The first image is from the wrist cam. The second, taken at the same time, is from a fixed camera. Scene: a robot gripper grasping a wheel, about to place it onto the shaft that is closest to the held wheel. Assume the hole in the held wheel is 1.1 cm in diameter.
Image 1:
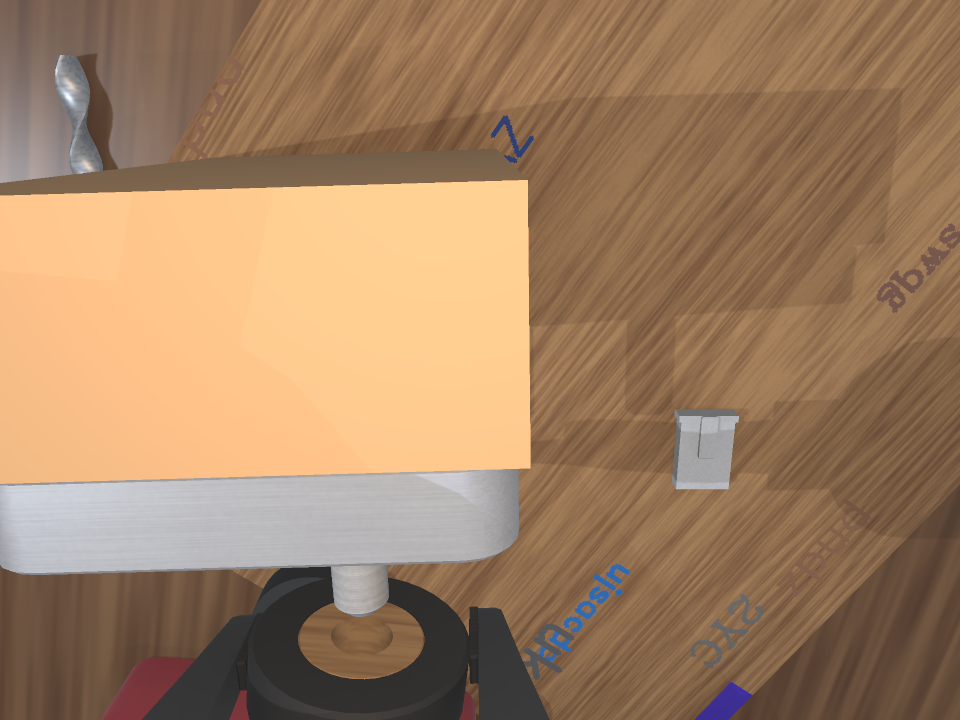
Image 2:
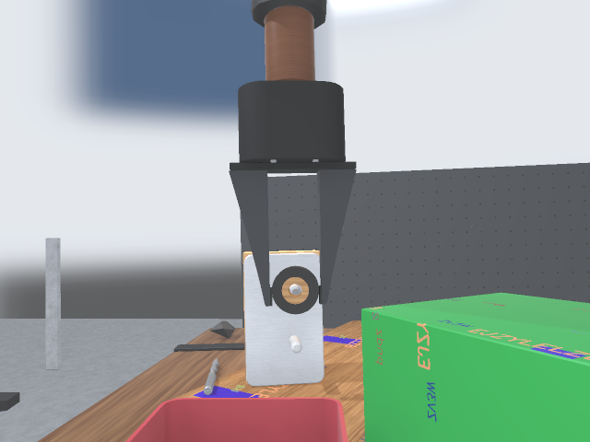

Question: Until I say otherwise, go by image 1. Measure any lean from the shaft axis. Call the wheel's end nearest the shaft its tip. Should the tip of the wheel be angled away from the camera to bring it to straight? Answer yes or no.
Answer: yes
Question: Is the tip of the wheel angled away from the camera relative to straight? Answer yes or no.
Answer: no
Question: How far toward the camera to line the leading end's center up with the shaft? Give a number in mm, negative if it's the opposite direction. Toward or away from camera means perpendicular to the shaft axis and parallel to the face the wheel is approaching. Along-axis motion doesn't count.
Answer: -3.2
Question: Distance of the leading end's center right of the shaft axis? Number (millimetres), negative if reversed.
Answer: -0.5
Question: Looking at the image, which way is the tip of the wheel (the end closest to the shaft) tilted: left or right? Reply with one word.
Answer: right
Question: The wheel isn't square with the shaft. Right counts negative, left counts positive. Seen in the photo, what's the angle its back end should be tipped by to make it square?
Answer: -8°
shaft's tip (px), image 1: (362,607)
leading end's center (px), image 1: (362,635)
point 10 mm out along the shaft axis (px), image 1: (366,653)
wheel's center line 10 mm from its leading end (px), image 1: (358,681)
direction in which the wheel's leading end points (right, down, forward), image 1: [0.11, -0.95, -0.30]
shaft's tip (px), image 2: (295,292)
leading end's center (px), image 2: (295,288)
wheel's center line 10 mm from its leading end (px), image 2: (295,290)
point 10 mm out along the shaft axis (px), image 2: (296,293)
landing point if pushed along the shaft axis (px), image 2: (295,288)
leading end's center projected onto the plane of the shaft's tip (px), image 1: (360,618)
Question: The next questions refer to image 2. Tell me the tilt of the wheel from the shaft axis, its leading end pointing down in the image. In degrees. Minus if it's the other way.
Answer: -1
